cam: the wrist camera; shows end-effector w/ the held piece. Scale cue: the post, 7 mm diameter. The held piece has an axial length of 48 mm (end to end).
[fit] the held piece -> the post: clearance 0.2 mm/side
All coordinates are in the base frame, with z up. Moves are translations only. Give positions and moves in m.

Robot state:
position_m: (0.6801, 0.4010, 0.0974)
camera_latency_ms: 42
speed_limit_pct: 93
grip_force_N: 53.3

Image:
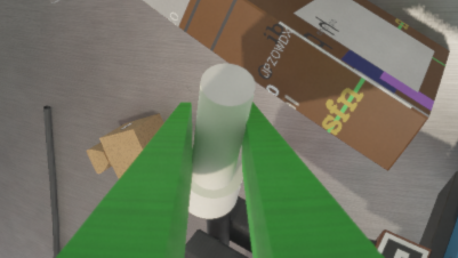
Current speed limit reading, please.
93%

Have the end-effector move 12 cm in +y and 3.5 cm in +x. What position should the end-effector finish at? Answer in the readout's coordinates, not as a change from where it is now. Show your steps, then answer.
Now at (0.6801, 0.4010, 0.0974)
Move by (0.0350, 0.1200, 0.0000)
x: 0.6801 + 0.0350 = 0.7151
y: 0.4010 + 0.1200 = 0.5210
z: 0.0974 + 0.0000 = 0.0974
=> (0.7151, 0.5210, 0.0974)
